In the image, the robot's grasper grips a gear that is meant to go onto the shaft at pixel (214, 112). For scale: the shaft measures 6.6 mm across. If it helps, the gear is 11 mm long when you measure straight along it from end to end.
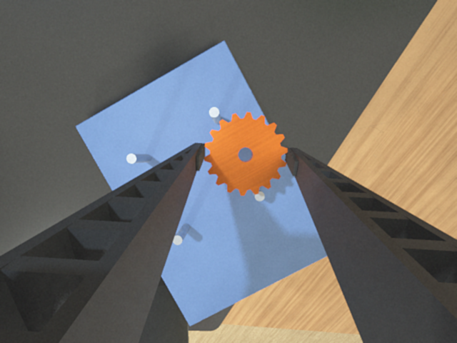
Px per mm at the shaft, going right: 1.5
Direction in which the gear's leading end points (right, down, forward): [0.02, -0.11, 0.99]
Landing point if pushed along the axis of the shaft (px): (244, 154)
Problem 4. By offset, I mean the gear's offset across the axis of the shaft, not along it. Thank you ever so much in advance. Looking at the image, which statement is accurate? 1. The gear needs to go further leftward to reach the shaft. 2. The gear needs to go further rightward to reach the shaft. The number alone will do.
1
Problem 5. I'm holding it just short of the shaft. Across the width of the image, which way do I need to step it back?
To the left.
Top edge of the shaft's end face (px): (214, 107)
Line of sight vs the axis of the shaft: 12°
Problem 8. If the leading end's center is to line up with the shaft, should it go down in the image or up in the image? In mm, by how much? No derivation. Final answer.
Up, 27 mm
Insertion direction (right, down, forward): [0.02, -0.06, 1.00]
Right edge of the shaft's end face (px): (219, 112)
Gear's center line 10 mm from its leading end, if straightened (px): (245, 153)
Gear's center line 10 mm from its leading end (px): (245, 154)
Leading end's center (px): (244, 154)
